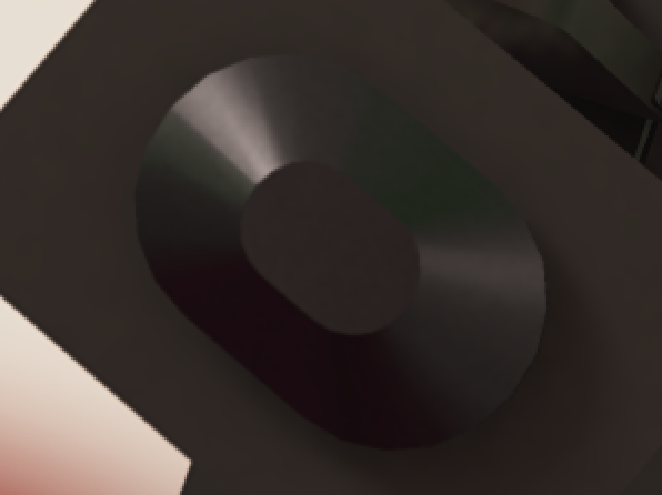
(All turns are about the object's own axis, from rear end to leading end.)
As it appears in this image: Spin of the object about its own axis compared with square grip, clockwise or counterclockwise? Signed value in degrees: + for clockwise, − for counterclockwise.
21
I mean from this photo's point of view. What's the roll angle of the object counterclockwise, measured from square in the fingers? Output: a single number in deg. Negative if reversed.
-21
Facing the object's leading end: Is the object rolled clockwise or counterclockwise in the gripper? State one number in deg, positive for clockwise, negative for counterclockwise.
21
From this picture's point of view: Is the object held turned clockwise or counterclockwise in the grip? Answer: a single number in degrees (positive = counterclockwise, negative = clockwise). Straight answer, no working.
-21
